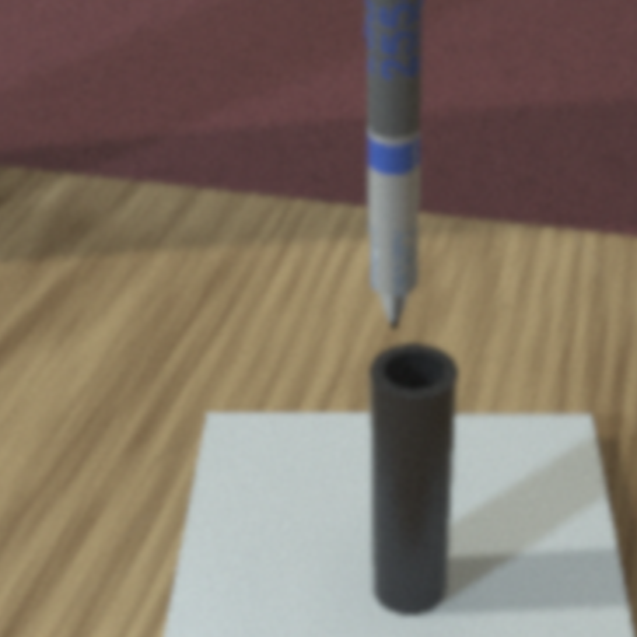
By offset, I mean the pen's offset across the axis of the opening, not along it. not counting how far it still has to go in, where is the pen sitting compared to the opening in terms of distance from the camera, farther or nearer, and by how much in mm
farther, 1.6 mm

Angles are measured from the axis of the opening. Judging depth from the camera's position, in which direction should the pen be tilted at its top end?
Away from the camera's position

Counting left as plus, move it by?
-3.5 mm

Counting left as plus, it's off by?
3.5 mm
